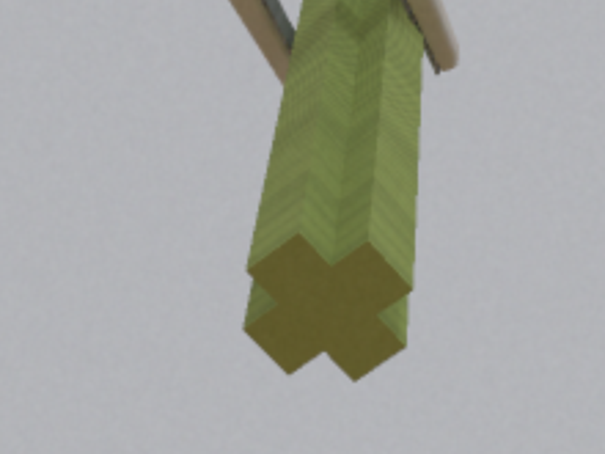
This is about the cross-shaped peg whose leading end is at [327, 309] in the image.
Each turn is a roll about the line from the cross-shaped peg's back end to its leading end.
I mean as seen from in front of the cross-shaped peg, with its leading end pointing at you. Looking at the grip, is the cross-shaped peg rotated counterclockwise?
Yes

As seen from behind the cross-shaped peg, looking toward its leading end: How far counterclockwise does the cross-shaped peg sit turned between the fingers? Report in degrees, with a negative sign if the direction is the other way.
-15

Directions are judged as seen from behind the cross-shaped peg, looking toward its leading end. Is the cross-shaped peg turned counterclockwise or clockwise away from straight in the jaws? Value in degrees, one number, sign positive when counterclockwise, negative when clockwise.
-15

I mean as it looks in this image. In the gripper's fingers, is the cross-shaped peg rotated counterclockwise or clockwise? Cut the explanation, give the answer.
Counterclockwise
